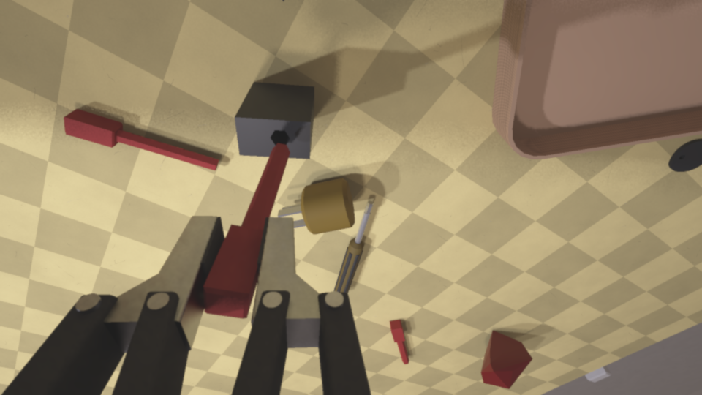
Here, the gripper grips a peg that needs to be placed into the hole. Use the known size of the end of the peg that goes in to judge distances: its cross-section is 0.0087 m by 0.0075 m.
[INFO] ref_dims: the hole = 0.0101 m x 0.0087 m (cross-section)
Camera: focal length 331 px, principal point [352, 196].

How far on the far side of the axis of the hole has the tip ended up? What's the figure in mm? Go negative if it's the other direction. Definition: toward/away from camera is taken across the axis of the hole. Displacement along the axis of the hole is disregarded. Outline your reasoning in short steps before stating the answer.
Tip at [281, 150], hole at [280, 138]
Gap along the axis ≈ 9.1 mm
Pushed straight in, it lands at [283, 141]
Its miss has a component of 2.3 px to the far side
Scale that way ≈ 1.73 px/mm
Offset = 2.3 / 1.73 = 1.3 mm
Final answer: 1.3
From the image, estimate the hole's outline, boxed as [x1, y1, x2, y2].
[270, 130, 289, 146]
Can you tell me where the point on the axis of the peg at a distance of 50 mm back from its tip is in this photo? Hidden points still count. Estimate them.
[256, 218]
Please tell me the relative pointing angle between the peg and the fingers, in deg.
5 degrees
